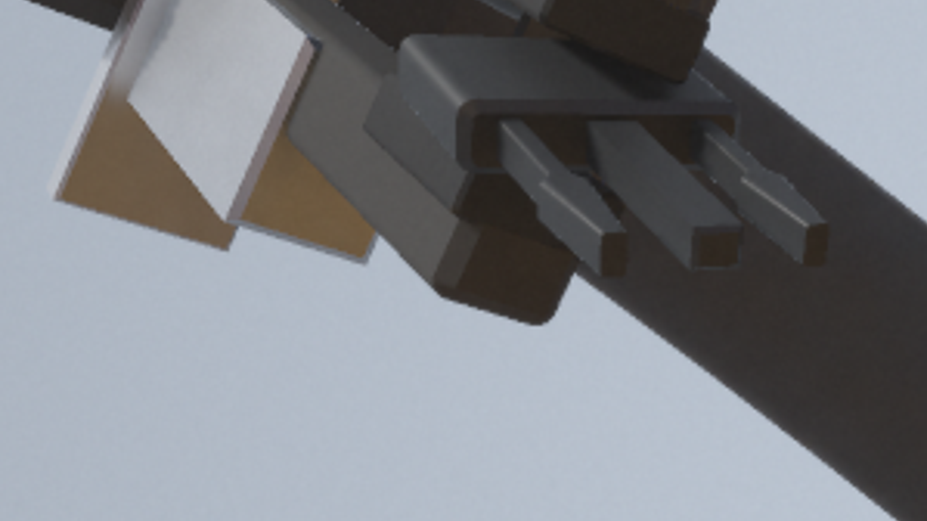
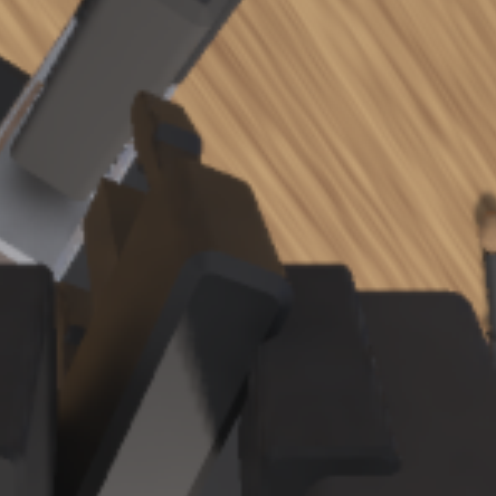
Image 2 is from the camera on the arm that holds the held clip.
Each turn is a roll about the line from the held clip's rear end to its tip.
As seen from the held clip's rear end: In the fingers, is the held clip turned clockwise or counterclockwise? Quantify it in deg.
clockwise, 23.6°
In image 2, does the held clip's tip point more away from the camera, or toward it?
away
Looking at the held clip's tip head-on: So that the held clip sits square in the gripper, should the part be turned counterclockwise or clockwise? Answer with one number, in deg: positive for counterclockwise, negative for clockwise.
-23.6
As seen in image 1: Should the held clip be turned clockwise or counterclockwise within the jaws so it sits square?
clockwise
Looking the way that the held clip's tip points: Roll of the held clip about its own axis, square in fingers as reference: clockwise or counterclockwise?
clockwise
